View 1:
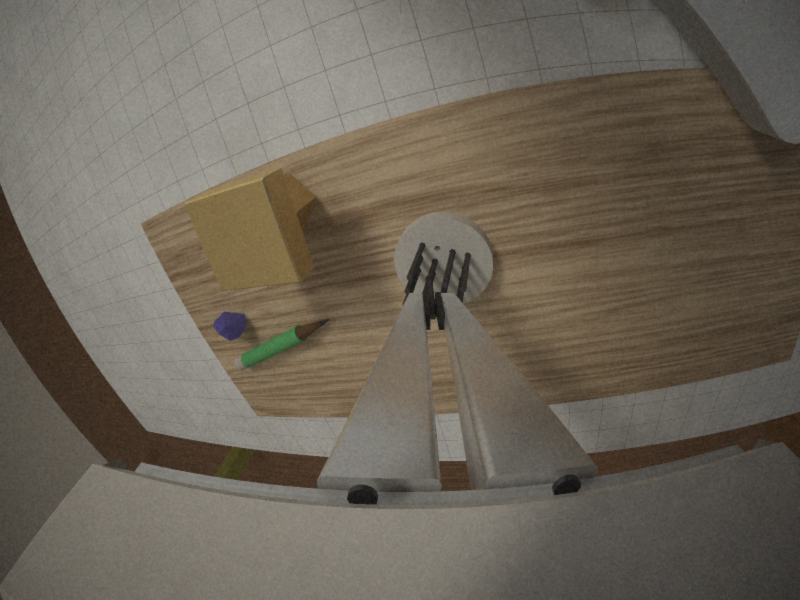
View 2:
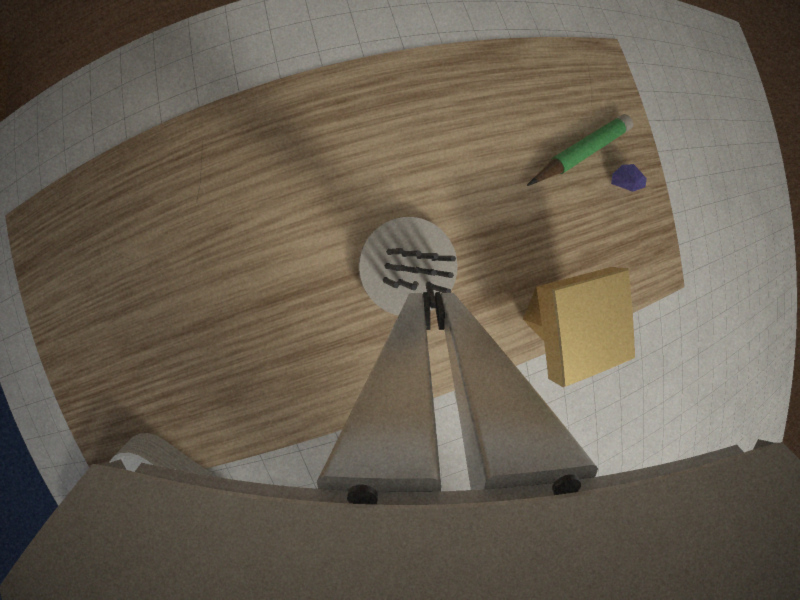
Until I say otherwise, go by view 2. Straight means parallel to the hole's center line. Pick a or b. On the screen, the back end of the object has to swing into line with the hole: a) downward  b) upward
b
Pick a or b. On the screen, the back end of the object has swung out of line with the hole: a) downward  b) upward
a
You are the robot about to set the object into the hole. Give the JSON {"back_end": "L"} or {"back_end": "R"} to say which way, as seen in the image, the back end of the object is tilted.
{"back_end": "L"}
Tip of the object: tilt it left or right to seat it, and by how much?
Left by 11°
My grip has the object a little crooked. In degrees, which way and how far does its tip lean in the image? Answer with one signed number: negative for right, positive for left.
-11°
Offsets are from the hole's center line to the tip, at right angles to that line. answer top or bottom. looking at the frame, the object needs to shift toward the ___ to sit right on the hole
bottom
